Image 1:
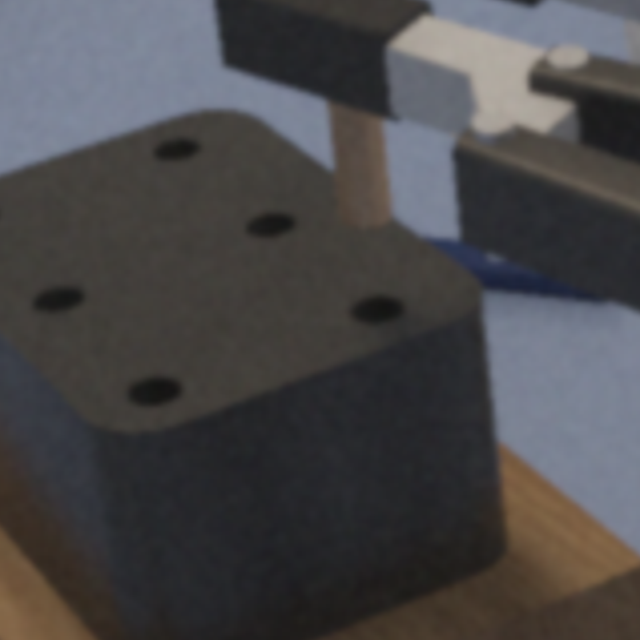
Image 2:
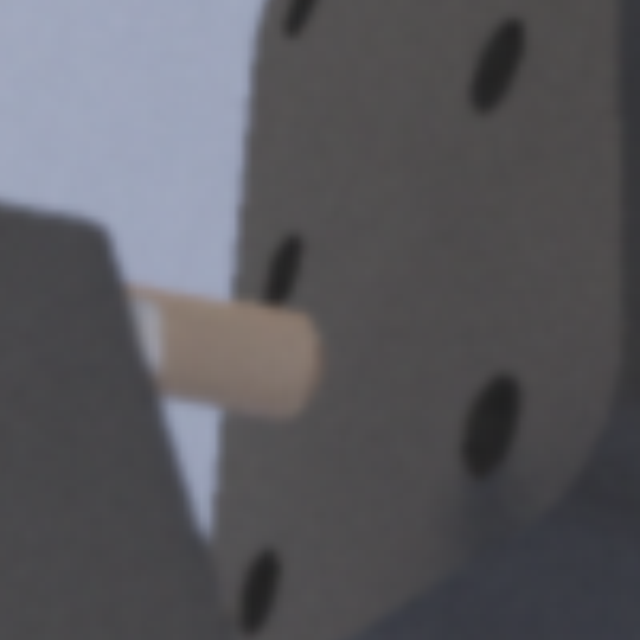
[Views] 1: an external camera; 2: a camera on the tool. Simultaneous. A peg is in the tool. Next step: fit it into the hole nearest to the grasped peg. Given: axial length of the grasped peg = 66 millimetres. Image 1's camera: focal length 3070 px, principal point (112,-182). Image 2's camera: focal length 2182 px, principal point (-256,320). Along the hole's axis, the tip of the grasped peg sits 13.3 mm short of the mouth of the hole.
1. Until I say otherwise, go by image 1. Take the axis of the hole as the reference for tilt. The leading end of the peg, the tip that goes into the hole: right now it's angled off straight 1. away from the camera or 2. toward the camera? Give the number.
1

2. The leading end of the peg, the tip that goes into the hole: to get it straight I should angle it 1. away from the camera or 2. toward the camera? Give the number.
2

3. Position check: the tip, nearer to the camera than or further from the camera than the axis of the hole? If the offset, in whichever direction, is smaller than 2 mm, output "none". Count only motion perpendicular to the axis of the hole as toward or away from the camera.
none

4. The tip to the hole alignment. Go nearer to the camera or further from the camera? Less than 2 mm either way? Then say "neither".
neither

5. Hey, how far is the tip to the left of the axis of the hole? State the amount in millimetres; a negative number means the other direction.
0

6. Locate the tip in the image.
(367,220)

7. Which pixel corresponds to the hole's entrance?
(377,308)

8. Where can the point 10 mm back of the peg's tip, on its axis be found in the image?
(359,156)

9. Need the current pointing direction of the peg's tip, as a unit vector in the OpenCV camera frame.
[0.13, 0.89, 0.45]

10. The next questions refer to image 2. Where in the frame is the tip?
(306,370)

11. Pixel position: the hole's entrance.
(488,426)

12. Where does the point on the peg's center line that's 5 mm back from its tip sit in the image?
(235,357)

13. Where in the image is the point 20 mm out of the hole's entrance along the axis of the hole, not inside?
(213,340)

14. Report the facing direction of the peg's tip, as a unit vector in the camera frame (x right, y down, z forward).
[0.97, 0.17, 0.15]

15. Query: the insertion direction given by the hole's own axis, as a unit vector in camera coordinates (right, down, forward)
[0.95, 0.29, 0.14]

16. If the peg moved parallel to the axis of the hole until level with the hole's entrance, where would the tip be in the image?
(487,426)

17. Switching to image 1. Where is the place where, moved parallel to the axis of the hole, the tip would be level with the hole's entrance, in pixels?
(377,308)
